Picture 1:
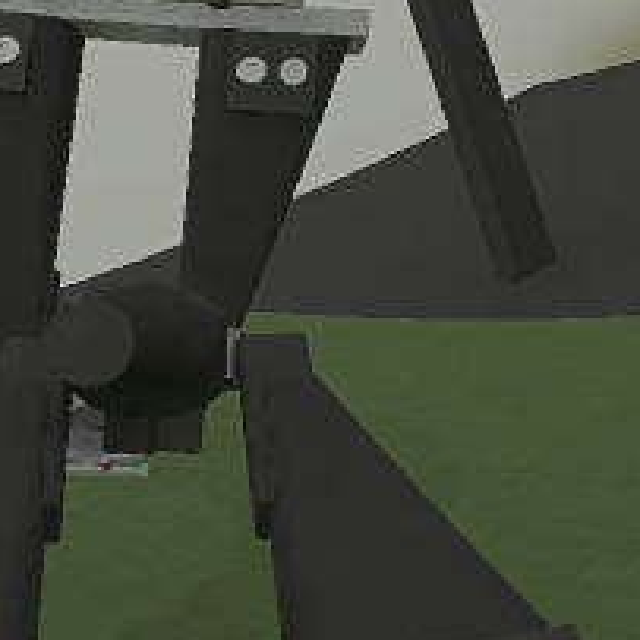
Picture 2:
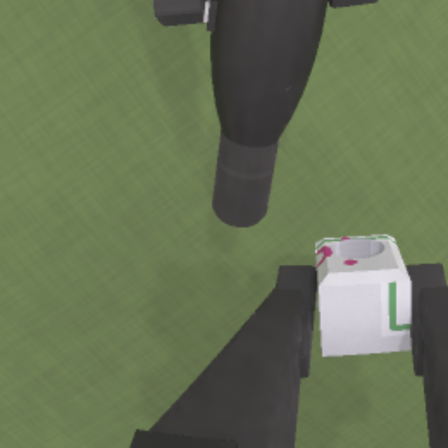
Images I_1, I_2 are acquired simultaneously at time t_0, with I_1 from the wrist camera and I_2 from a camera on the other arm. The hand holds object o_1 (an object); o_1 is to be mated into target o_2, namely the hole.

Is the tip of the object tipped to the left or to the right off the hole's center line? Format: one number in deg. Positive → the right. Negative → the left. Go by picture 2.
-10
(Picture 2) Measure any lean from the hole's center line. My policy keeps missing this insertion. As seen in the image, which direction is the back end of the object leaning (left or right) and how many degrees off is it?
Right, 10 degrees
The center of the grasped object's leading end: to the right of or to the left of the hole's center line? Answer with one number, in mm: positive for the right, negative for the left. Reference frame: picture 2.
-26.6
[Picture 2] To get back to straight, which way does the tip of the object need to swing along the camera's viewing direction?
Toward the camera
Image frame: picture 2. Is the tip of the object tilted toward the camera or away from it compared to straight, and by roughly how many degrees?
Away from the camera, 18°
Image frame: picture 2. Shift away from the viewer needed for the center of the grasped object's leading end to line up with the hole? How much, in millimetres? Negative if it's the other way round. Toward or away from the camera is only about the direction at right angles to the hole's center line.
21.8
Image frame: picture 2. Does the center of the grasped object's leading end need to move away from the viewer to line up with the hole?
yes
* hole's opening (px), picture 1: (92, 434)
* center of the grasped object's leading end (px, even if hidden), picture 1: (228, 360)
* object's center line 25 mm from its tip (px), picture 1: (193, 356)
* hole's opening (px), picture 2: (358, 248)
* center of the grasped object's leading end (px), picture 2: (238, 212)
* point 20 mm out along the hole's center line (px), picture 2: (355, 174)
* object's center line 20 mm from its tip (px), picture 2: (249, 136)
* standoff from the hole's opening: 18.8 mm
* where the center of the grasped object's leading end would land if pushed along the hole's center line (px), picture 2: (244, 289)
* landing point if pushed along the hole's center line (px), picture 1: (231, 333)
